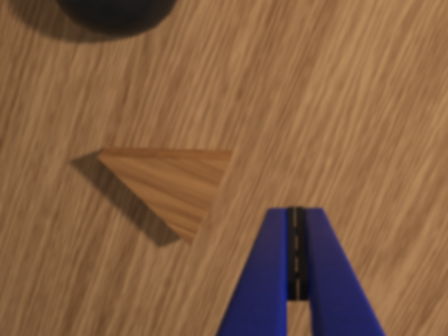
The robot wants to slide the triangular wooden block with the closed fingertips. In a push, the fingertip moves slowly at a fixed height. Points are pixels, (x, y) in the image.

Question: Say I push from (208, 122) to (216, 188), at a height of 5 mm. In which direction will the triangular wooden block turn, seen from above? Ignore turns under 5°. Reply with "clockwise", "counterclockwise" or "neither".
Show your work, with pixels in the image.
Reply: In the image, it goes mostly down.
The center of mass is at (175, 183).
The push's line passes right of the center of mass.
Pushing down, right of the center of mass, turns it clockwise.
Answer: clockwise
